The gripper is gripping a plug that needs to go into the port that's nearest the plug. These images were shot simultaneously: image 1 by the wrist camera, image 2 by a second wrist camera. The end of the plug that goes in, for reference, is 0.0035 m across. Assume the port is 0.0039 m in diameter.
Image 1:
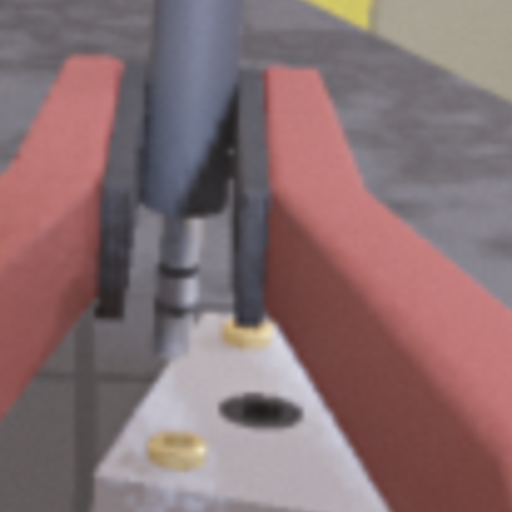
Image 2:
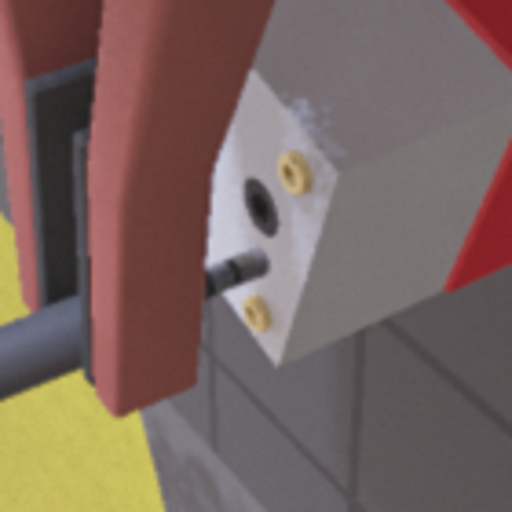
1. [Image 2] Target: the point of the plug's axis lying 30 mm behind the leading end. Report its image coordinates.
(27, 352)
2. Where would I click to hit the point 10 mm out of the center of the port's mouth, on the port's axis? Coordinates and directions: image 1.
(267, 304)
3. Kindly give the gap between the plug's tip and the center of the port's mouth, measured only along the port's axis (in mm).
5.0 mm
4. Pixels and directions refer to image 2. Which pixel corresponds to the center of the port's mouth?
(260, 207)
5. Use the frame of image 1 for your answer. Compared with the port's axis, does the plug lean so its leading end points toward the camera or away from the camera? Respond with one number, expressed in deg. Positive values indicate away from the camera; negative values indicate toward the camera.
1
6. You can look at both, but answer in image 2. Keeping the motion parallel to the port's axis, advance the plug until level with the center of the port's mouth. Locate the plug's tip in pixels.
(300, 244)
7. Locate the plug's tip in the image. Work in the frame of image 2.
(265, 259)
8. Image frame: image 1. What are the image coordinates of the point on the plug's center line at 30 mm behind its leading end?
(197, 23)
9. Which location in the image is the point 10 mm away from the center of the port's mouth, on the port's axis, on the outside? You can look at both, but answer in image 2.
(189, 237)
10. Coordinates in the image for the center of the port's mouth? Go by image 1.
(261, 411)
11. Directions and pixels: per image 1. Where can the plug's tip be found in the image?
(171, 354)
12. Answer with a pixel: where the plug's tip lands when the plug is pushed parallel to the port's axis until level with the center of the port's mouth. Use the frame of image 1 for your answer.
(168, 406)
